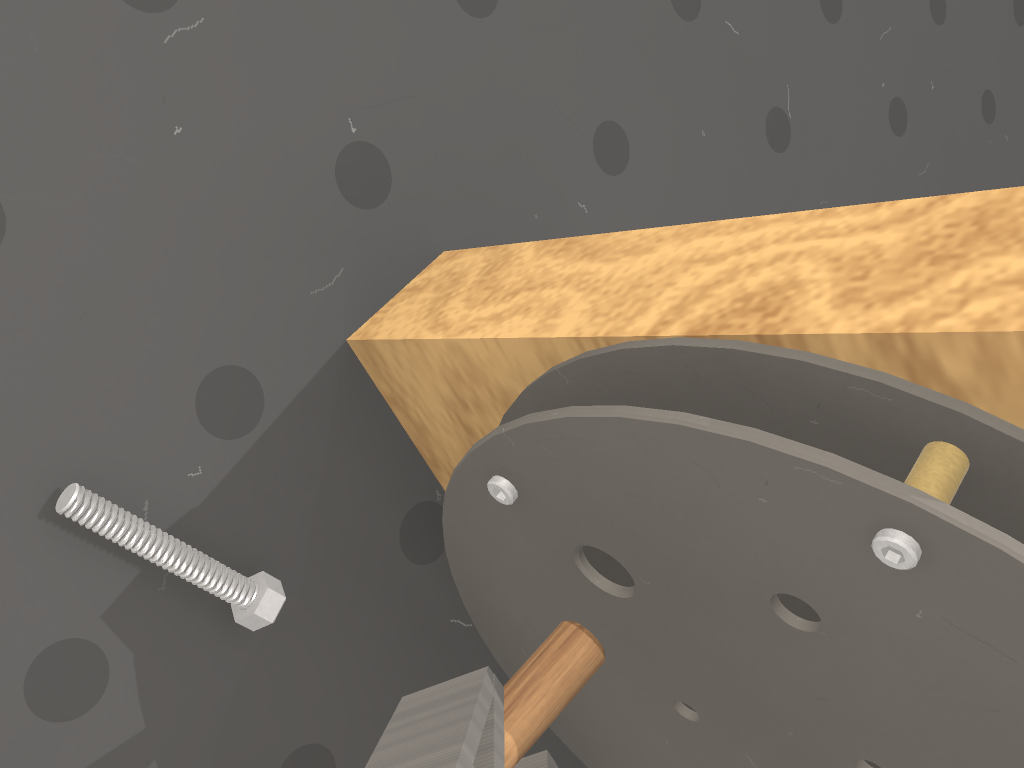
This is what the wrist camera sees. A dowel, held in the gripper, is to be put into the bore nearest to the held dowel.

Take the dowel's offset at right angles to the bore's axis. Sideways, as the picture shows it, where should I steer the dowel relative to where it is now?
Further left
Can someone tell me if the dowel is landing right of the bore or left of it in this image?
It's landing right of it.
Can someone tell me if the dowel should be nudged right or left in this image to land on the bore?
It should be nudged left.
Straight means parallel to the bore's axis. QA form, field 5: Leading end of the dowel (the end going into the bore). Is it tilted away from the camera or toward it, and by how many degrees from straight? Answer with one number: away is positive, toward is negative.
-7.8°
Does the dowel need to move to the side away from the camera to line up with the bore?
Yes
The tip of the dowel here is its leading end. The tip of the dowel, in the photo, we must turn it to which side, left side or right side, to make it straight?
left
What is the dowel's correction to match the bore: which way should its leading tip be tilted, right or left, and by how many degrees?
Left, 5.2 degrees
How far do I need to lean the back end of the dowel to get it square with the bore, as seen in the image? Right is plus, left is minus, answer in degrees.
5.2°
